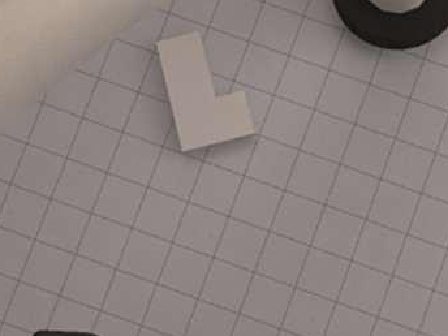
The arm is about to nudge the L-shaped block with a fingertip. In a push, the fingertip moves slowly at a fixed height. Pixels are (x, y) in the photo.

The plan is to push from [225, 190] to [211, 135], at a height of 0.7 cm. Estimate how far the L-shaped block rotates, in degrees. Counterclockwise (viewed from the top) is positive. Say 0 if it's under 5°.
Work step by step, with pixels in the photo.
In the photo, it goes mostly up.
The center of mass is at [200, 97].
The push's line passes through the center of mass.
Pushing up, through the center of mass, slides it with almost no turn.
Answer: 0
